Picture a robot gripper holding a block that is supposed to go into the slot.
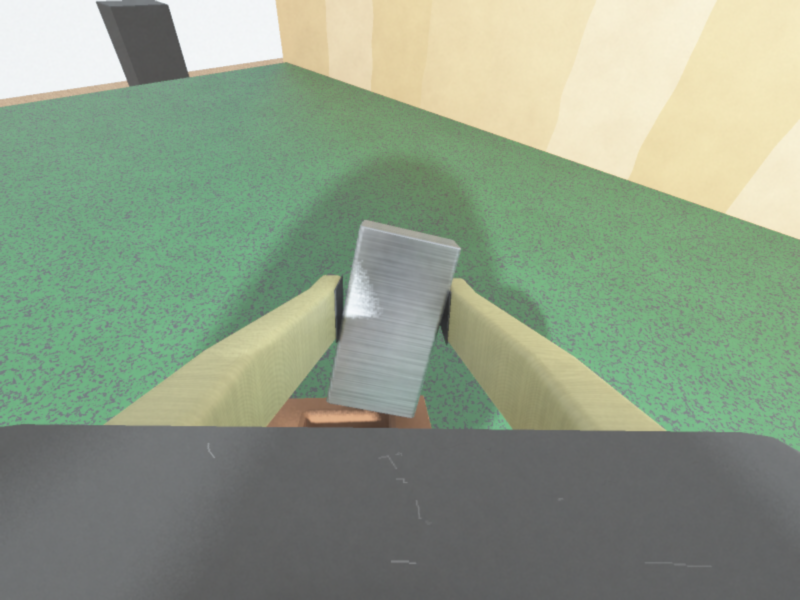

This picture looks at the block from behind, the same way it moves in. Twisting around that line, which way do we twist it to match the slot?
Counterclockwise.
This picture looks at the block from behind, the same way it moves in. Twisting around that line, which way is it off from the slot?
Clockwise.
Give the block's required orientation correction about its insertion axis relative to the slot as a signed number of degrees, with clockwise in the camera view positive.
-3.9°
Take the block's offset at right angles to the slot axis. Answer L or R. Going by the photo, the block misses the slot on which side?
R
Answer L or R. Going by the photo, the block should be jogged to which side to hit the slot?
L
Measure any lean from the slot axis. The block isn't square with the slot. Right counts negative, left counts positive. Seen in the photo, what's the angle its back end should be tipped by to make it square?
11.2°
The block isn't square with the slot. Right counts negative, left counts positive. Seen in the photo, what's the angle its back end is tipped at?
-11.2°
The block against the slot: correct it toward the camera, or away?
toward the camera
